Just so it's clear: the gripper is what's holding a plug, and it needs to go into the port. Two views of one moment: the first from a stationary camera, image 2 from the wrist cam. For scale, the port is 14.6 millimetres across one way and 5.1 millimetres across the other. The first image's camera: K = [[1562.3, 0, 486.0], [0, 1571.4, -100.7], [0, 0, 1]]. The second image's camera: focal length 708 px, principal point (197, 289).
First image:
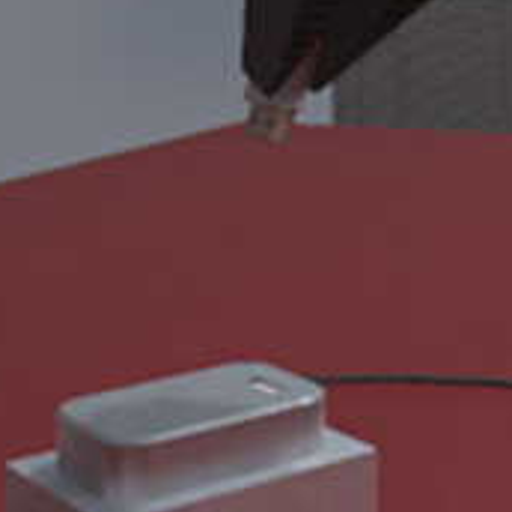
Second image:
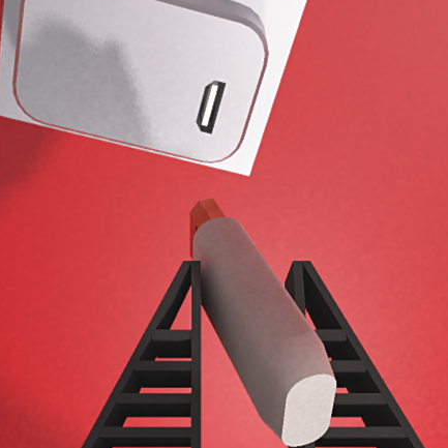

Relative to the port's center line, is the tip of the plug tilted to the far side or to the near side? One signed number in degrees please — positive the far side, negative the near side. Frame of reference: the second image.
-2
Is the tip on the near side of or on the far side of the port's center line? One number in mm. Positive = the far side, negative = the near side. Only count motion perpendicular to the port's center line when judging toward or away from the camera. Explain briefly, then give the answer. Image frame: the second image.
The second image: tip at (200, 231), port at (209, 106)
The first image: tip at (262, 140), port at (266, 385)
Let g be the gap along the axis, d the offset away from the second image's camera, and s the offset to the right in the second image
s ≈ -1.2 mm
In the second image it looks 22.9 mm out along the axis: 0.36 g + 0.93 d + 0.01 s = 22.9
In the first image it looks 61.1 mm out along the axis: 0.96 g - 0.2 d + 0.21 s = 61.1
Solving: g = 63.9 mm, d = -0.1 mm
Final answer: -0.1
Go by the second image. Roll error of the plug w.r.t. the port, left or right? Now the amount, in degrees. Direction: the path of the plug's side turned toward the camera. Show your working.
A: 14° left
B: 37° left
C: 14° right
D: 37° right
Across its tip, its midline runs from (189, 233) to (212, 229)
Matched to the port, that would run from (189, 230) to (211, 231)
So it's rolled about 14° left
Final answer: A
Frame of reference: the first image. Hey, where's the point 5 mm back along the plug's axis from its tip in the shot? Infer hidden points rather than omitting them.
(267, 121)
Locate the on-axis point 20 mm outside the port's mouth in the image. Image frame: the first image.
(266, 308)
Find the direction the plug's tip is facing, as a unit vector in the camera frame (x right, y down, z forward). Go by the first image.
[-0.22, 0.94, -0.26]
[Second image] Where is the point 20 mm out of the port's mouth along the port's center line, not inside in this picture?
(208, 138)
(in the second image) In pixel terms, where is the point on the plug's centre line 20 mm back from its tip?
(238, 293)
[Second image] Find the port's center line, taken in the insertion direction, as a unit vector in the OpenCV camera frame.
[0.02, -0.58, 0.81]
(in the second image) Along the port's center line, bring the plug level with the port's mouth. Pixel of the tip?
(205, 105)
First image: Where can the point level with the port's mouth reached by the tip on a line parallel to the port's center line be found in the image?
(262, 386)
